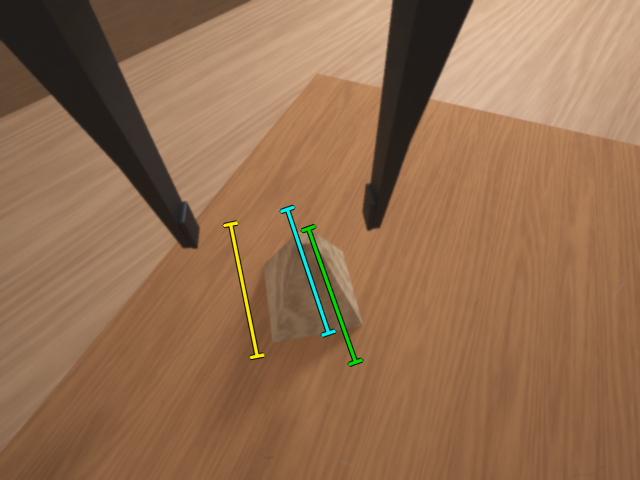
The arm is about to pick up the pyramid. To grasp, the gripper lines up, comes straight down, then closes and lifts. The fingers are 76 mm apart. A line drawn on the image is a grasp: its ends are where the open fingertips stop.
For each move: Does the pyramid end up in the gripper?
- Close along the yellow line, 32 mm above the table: No.
